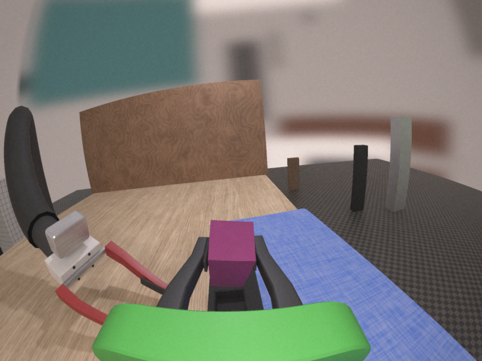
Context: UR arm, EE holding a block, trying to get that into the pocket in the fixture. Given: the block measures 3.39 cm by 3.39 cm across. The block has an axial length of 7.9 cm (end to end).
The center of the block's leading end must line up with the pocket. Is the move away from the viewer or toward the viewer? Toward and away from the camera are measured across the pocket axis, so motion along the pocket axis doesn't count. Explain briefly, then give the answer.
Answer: Tip at [227, 271], pocket at [229, 300]
Gap along the axis ≈ 42.7 mm
Pushed straight in, it lands at [231, 297]
Its miss has a component of 2.4 px away from the viewer
Scale that way ≈ 0.59 px/mm
Offset = 2.4 / 0.59 = 4.1 mm
Answer: Toward

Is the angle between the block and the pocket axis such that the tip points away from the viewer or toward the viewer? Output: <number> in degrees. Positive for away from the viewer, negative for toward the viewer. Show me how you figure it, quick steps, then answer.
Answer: If it were straight, the block would be seen about 50° from end-on
It's seen about 18° from end-on
Its top leans 50 - 18 = 32° toward the viewer, so its tip points away from the viewer
Answer: 32

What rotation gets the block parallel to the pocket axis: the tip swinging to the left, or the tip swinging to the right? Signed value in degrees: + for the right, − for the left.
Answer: 5

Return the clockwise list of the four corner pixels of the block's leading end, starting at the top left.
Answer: [212, 257], [242, 258], [243, 286], [210, 286]

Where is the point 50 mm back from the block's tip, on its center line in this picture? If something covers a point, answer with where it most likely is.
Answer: [229, 254]

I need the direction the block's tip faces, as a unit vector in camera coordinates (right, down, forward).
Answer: [-0.11, 0.69, 0.71]

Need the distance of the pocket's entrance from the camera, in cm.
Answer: 25.0 cm

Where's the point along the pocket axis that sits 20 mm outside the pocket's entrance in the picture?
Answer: [227, 288]

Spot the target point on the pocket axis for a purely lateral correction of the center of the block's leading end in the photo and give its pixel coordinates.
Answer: [224, 274]

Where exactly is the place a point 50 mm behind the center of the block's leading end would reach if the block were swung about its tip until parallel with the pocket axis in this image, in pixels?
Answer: [220, 233]
